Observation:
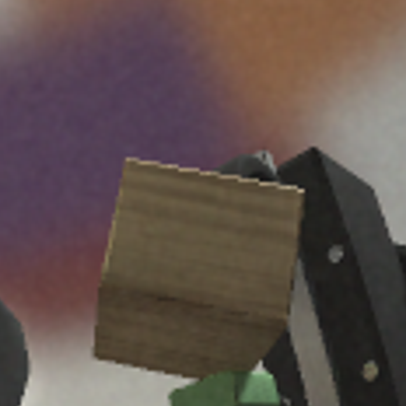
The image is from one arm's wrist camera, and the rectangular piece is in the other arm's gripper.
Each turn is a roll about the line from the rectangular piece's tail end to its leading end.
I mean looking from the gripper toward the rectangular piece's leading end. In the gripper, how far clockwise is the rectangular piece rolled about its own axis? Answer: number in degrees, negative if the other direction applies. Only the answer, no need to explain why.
-25.4
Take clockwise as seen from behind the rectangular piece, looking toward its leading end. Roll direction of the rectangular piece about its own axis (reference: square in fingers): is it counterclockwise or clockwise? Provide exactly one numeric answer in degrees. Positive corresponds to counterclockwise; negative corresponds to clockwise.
25.4
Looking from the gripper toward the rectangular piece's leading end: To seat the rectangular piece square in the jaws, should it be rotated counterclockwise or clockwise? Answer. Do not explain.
clockwise
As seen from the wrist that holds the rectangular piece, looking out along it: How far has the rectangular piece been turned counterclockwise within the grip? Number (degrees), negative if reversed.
25.4
